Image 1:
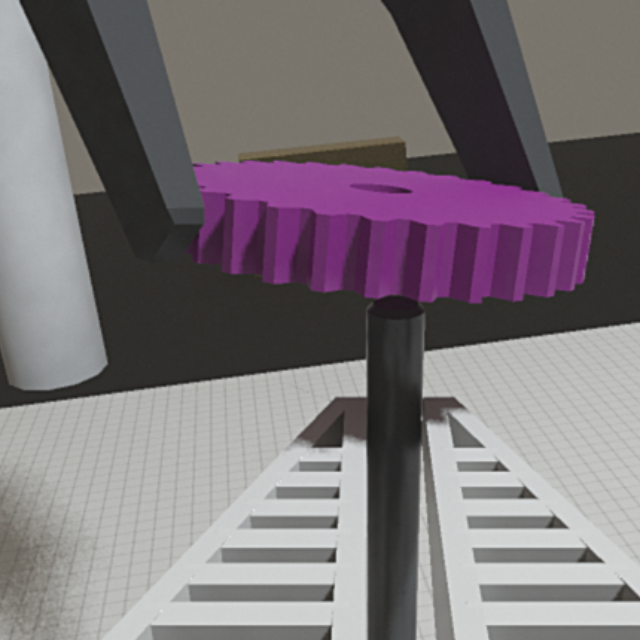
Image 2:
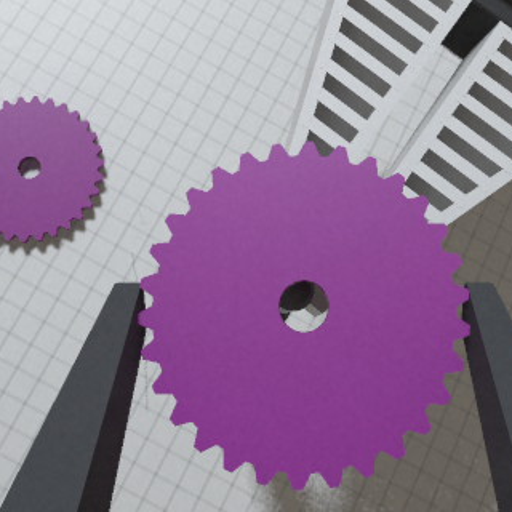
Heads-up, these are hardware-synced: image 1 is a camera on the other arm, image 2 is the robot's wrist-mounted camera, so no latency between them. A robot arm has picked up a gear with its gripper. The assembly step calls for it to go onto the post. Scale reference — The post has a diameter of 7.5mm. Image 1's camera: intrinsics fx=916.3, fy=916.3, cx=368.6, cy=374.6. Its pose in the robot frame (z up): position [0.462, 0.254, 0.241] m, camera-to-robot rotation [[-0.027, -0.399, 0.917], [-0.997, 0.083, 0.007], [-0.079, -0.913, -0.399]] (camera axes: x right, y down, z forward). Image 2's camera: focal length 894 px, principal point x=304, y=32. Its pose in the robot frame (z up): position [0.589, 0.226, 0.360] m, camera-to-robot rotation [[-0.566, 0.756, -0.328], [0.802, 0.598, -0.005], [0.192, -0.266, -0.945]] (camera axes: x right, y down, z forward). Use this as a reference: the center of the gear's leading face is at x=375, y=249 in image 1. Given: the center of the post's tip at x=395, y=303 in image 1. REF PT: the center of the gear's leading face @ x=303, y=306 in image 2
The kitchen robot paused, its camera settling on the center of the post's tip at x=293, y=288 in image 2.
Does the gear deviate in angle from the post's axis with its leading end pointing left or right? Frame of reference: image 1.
left

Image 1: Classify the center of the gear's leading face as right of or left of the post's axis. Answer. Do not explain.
left

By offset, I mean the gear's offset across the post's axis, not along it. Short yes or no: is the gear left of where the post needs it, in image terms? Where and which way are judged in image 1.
Yes

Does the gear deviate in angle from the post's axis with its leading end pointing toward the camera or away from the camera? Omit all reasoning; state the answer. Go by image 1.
toward

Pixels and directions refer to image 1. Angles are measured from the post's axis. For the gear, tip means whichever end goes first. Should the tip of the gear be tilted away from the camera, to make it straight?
Yes

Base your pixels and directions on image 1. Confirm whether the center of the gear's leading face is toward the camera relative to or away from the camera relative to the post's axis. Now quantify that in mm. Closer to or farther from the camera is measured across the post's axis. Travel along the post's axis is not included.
away, 1.9 mm

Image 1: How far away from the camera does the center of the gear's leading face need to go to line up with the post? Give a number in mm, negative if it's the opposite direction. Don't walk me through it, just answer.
-1.9
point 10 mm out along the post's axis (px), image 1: x=396, y=226
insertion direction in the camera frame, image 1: [0.00, 0.92, 0.40]
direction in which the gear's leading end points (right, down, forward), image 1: [-0.09, 0.95, 0.31]
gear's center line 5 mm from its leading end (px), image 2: x=303, y=306
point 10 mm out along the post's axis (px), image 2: x=301, y=286
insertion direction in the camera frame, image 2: [-0.13, 0.31, 0.94]
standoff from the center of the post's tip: 6.4 mm
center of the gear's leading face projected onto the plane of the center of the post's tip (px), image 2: x=299, y=307
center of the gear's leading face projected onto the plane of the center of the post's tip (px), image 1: x=375, y=298

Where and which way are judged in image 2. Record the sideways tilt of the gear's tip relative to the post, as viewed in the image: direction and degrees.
Right, 7.3°

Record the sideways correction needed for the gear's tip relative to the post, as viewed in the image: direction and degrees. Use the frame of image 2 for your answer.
Left, 7.3°

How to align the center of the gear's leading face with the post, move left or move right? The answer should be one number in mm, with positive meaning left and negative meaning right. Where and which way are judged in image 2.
0.9

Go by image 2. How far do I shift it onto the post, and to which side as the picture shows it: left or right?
0.9 mm to the left

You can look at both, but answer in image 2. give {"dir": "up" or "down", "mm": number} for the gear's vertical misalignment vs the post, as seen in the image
{"dir": "down", "mm": 3.1}

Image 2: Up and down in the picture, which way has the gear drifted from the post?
Down
